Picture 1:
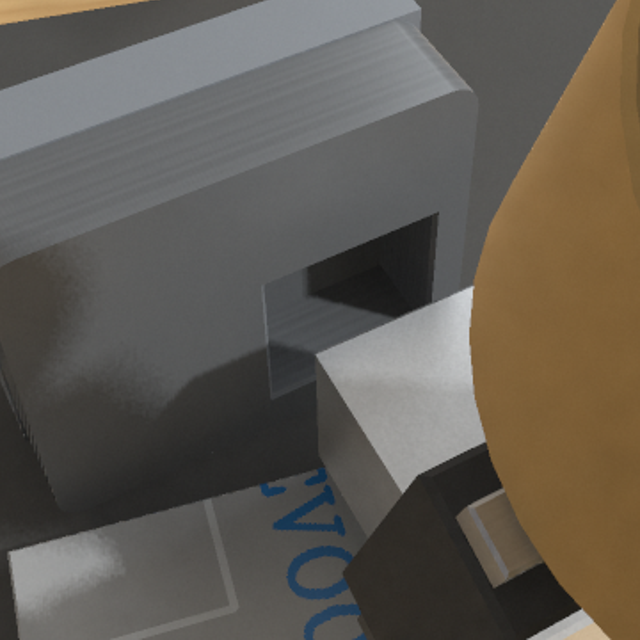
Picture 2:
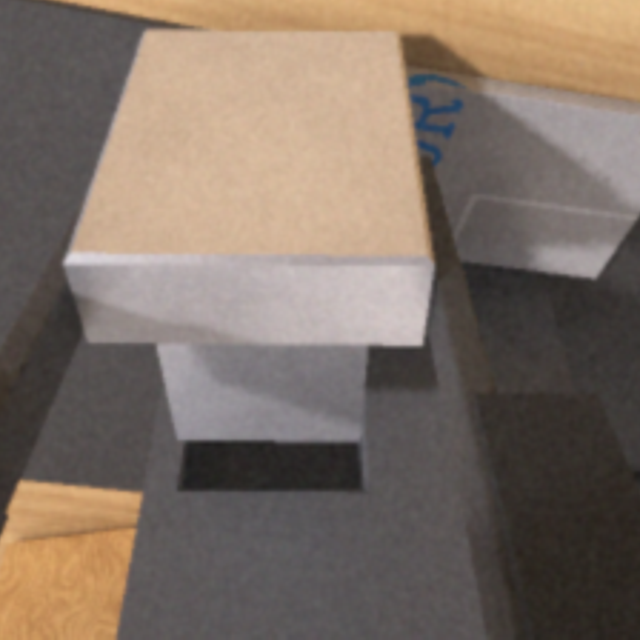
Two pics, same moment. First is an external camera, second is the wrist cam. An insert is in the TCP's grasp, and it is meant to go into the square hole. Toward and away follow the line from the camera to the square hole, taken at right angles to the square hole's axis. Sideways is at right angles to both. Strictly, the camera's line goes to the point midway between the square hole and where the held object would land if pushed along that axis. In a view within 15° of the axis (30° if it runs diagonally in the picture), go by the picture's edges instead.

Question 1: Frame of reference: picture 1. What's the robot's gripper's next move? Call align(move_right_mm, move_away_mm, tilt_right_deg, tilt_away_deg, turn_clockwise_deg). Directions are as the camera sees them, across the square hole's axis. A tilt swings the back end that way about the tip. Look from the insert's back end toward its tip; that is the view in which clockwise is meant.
align(-0.3, 0.2, 0, 0, 0)
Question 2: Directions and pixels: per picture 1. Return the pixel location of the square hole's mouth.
[352, 309]
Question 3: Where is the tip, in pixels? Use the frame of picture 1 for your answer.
[393, 368]
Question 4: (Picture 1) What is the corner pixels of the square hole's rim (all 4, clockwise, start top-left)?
[265, 286], [434, 216], [426, 328], [274, 396]
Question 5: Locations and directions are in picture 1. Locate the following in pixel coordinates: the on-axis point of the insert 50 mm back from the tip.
[519, 554]
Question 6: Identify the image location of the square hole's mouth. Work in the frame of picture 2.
[277, 389]
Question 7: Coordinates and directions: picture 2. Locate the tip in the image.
[274, 350]
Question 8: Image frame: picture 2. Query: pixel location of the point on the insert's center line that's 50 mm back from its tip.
[267, 215]
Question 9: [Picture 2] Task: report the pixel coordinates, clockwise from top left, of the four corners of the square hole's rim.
[207, 310], [356, 310], [364, 486], [181, 486]
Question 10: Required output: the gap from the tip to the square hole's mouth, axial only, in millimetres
18.7 mm
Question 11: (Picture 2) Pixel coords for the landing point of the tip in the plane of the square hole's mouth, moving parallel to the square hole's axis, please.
[276, 390]
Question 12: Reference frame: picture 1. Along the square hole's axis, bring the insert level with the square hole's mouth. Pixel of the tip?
[352, 308]
